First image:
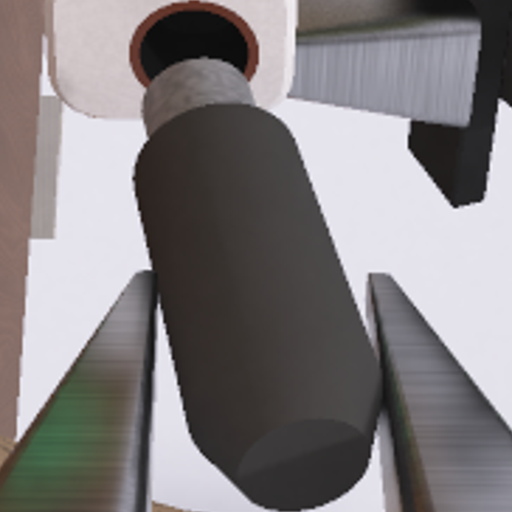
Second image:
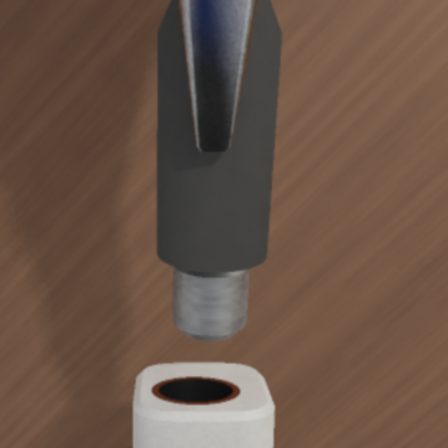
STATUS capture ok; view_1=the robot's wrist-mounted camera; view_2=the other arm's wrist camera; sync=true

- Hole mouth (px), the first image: (194, 54)
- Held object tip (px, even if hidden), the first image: (193, 94)
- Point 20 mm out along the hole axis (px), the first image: (192, 159)
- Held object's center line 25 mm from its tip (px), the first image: (236, 238)
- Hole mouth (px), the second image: (195, 390)
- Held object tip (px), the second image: (209, 330)
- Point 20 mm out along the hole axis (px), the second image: (196, 278)
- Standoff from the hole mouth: 10.9 mm
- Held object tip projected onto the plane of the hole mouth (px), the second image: (208, 390)
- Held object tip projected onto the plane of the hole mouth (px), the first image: (194, 40)
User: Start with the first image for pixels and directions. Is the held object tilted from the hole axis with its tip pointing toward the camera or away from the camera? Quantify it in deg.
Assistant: Away, 0.6°
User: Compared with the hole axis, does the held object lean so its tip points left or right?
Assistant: Left
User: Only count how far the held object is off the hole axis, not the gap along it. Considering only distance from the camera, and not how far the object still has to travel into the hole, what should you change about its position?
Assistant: Move it farther from the camera
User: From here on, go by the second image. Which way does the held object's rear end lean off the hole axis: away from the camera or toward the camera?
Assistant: Toward
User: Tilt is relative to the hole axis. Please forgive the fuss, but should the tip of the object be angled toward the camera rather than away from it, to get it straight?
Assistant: Yes
